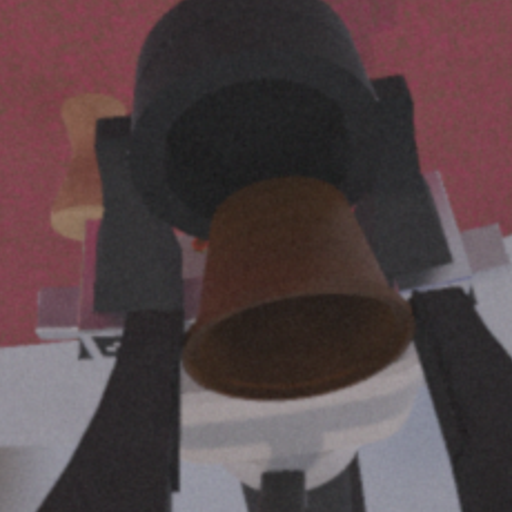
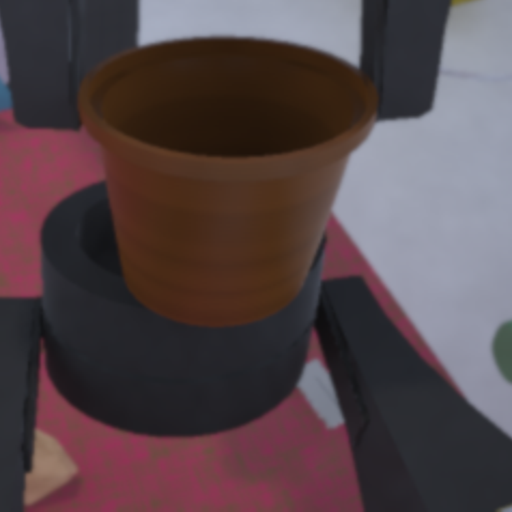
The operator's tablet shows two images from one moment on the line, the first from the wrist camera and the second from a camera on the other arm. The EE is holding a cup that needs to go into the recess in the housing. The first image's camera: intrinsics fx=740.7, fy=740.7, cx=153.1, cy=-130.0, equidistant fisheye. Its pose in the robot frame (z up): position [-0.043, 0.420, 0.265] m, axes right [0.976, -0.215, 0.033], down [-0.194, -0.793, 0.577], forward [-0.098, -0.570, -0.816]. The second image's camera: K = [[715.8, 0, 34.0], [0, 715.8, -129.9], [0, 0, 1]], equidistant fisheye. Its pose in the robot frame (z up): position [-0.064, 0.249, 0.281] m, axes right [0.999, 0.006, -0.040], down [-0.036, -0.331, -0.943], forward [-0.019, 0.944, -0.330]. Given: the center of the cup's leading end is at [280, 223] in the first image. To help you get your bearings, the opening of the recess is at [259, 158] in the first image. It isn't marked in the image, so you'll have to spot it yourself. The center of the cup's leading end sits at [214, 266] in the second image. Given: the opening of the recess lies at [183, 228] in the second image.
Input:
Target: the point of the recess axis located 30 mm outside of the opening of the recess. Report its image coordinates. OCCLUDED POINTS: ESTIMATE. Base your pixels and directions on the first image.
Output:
[280, 305]
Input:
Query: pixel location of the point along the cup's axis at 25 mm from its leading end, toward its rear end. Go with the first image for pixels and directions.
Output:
[299, 350]
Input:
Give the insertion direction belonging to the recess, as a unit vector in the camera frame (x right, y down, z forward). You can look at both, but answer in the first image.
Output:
[0.03, -0.31, 0.95]
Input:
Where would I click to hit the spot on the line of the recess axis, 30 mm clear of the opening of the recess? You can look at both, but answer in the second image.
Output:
[190, 29]
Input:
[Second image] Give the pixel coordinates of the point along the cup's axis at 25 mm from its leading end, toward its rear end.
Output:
[228, 90]
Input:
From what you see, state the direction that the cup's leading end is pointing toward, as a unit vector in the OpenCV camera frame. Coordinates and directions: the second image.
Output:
[0.04, 0.99, 0.12]
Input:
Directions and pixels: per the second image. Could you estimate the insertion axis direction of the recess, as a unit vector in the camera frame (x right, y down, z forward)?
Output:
[0.03, 1.00, 0.03]
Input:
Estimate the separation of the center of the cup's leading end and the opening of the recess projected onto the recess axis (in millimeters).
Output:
1.9 mm
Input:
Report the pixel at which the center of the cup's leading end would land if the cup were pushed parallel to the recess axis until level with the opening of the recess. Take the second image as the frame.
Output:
[213, 278]
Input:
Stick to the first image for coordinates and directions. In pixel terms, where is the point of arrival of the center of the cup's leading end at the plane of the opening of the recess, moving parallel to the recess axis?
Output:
[279, 215]
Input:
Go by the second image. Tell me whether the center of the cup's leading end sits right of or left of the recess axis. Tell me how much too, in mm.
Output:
Right, 4.5 mm
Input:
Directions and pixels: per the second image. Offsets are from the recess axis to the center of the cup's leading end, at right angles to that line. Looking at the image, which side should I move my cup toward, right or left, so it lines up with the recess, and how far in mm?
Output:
Left, 4.5 mm
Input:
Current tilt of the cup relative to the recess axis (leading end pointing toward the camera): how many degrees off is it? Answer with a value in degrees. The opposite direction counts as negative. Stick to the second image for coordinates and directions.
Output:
-5
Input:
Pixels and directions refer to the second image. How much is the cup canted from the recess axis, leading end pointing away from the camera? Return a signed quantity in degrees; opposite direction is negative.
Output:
5
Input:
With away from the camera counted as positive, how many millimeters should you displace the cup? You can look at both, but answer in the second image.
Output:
12.8 mm
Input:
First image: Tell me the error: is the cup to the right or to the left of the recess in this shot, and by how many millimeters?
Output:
To the right, 1.8 millimeters
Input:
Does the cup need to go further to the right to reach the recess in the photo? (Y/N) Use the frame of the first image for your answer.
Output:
N
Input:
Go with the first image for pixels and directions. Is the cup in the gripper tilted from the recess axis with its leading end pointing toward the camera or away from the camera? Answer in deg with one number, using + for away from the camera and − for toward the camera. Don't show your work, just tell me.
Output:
-6
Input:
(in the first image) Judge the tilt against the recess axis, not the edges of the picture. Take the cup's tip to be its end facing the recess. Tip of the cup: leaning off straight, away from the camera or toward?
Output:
Toward
